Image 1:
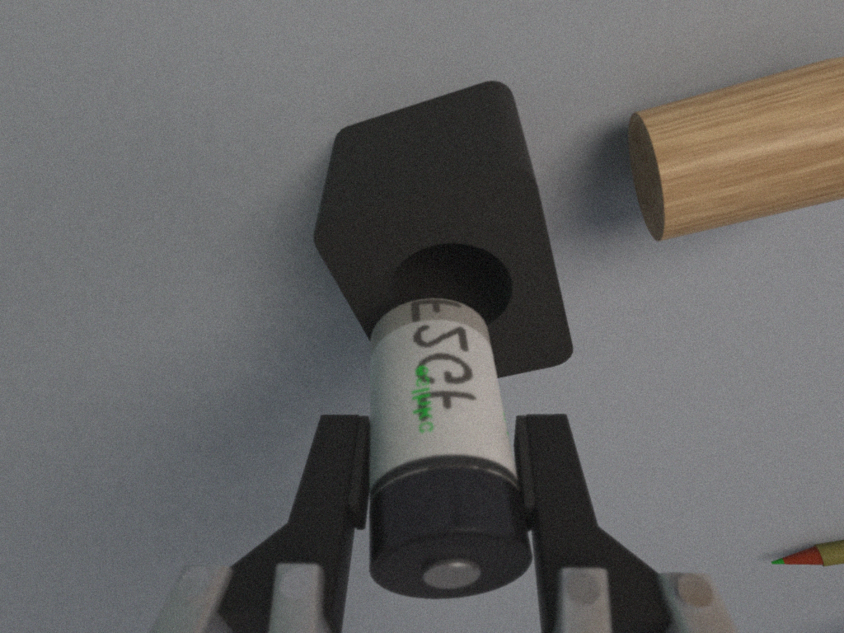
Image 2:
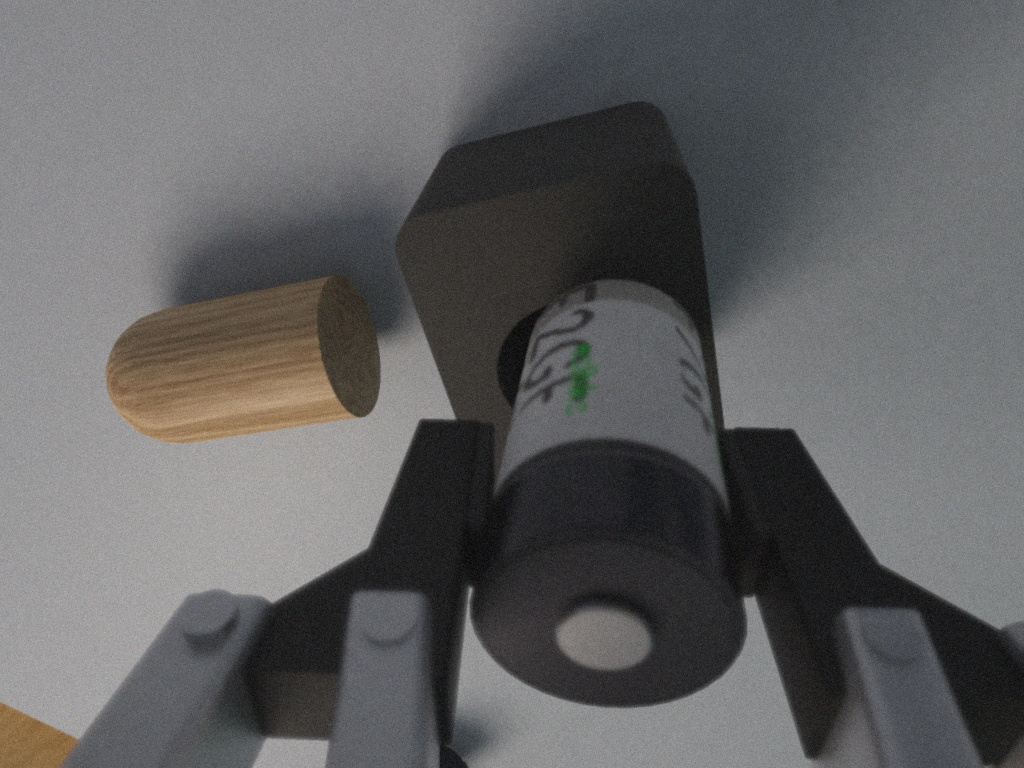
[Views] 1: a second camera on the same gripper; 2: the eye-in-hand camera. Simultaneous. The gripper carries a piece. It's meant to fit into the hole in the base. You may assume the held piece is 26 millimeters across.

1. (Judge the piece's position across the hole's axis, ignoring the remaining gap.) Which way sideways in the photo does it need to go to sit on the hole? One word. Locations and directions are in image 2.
left
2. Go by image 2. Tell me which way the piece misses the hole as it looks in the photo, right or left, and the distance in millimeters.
Right, 6 millimeters
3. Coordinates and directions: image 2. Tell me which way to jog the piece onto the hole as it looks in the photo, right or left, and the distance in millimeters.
Left, 6 millimeters
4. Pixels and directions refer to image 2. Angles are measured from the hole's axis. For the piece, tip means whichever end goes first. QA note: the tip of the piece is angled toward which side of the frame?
Right
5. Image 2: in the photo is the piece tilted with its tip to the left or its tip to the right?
right
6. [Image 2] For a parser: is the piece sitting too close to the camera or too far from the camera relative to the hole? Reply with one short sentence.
It is too close to the camera.
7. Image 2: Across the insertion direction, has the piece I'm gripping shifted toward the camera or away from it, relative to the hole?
It has shifted toward the camera.
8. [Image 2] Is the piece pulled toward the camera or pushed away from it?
pulled
